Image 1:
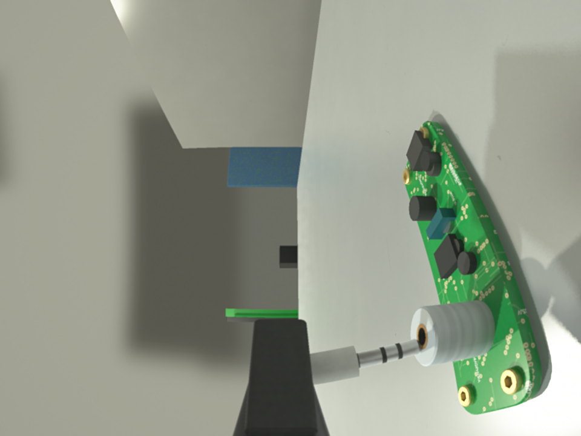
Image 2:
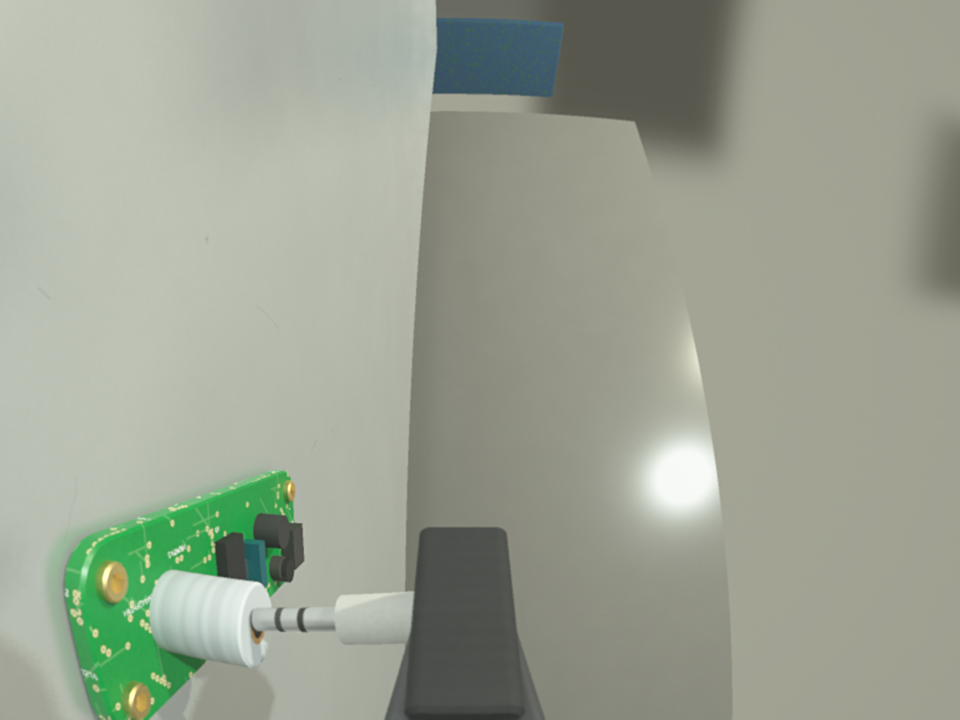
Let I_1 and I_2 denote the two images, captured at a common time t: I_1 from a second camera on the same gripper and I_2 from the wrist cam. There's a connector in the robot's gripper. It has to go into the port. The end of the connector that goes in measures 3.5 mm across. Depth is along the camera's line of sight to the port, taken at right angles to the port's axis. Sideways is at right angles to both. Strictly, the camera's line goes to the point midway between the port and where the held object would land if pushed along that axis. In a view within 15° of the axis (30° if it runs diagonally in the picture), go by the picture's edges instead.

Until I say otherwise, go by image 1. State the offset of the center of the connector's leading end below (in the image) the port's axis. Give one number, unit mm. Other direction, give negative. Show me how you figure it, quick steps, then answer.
Tip at (418, 345), port at (422, 336)
Gap along the axis ≈ 0.4 mm
Pushed straight in, it lands at (419, 345)
Its miss has a component of 8.7 px toward the bottom of the picture
Scale that way ≈ 4.53 px/mm
Offset = 8.7 / 4.53 = 1.9 mm
Answer: +1.9
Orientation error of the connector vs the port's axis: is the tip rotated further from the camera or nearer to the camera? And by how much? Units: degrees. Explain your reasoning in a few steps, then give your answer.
Tip at (418, 345)
20 mm back along its center line: (328, 366)
If it were straight, that would be at (327, 353)
The difference has a component of 1.8 px further from the camera
At about 0.73 px/mm, that's 1.8 / 0.73 = 2.5 mm
Its tail end leans asin(2.5 / 20) = 7° that way, so its tip points nearer to the camera
Answer: 7° nearer
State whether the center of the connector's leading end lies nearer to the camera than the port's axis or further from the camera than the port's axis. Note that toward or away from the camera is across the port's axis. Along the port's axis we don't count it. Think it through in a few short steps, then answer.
Image 1: tip at (418, 345), port at (422, 336)
Image 2: tip at (255, 618), port at (257, 625)
Let g be the gap along the axis, d the offset away from image 1's camera, and s the offset downward in image 1
s ≈ 1.9 mm
In image 1 it looks 0.9 mm out along the axis: 0.9 g + 0.43 d - 0.01 s = 0.9
In image 2 it looks -0.9 mm across the axis (down is positive): -0.97 d + 0.23 s = -0.9
Solving: g = 0.4 mm, d = 1.4 mm
Answer: further
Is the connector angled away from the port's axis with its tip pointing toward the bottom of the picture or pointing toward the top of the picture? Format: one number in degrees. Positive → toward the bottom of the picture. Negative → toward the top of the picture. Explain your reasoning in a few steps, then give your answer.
Tip at (418, 345)
20 mm back along its center line: (328, 366)
If it were straight, that would be at (327, 353)
The difference has a component of 13.3 px toward the bottom of the picture
At about 4.7 px/mm, that's 13.3 / 4.7 = 2.8 mm
Its tail end leans asin(2.8 / 20) = 8° that way, so its tip points toward the top of the picture
Answer: -8
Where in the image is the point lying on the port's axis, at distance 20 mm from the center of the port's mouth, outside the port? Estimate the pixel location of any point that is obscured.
(330, 344)
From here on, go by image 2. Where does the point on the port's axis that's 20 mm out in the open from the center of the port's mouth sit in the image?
(392, 638)
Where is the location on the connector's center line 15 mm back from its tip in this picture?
(351, 619)
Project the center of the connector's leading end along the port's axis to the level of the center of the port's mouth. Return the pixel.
(252, 618)
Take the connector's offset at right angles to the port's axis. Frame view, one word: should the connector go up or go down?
down
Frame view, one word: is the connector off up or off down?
up
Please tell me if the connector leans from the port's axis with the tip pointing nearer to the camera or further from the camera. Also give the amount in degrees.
9° further
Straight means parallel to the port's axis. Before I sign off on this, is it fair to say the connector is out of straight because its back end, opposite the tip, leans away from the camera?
No
